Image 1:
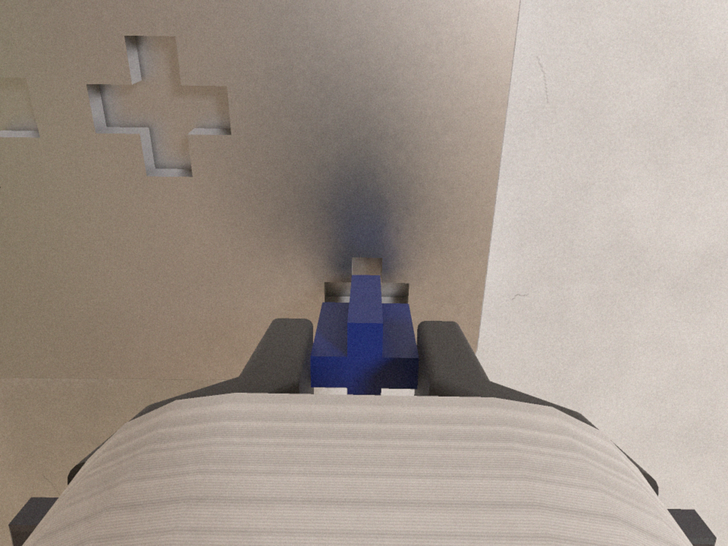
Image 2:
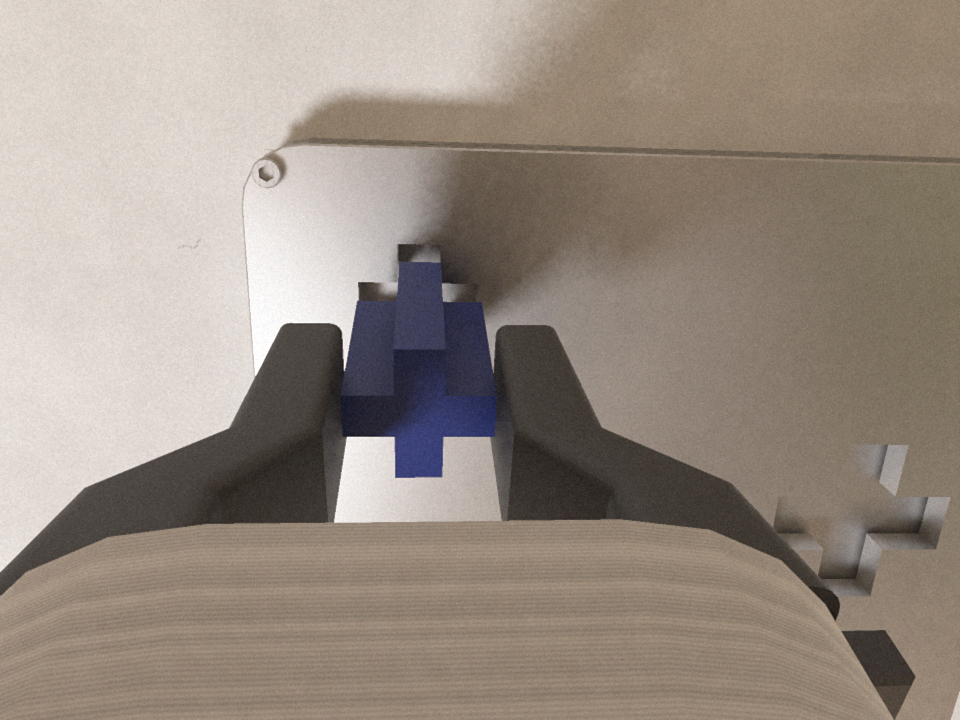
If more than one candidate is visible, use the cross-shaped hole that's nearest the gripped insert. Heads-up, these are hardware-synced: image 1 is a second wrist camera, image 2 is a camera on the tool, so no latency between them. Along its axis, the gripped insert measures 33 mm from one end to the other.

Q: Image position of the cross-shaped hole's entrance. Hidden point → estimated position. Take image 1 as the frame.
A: [366, 295]

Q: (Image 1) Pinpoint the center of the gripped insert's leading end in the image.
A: [365, 315]

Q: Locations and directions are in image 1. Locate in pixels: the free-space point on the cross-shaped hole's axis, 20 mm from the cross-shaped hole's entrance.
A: [367, 333]

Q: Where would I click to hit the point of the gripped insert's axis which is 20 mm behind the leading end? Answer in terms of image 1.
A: [364, 347]

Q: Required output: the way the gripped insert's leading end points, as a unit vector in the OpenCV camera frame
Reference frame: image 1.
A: [0.01, -0.30, 0.95]

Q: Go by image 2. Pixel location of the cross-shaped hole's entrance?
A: [418, 303]

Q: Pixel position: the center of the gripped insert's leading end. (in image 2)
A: [419, 319]

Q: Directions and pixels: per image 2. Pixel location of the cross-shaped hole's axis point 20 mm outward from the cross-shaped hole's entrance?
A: [416, 334]

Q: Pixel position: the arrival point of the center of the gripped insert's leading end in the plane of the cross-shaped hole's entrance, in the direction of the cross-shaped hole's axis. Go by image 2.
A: [420, 303]

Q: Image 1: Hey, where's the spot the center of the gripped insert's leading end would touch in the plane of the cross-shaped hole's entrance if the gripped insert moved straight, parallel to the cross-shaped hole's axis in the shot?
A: [365, 295]

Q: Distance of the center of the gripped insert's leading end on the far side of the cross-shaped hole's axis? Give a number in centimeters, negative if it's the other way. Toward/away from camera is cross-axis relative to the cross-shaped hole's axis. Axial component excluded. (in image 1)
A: 0.0

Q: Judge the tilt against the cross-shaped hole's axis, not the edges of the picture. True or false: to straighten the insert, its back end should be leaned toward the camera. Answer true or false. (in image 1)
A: false

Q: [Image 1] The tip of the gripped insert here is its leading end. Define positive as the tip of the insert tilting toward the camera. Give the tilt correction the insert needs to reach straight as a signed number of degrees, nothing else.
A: 9.2

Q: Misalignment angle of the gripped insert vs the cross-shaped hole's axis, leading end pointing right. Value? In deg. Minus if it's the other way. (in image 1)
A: 0.7

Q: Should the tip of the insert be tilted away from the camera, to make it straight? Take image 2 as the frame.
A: Yes

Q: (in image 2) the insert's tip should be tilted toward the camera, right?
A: no

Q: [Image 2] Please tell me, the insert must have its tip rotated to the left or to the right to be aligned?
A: To the right.

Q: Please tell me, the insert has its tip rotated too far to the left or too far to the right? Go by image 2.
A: Too far to the left.
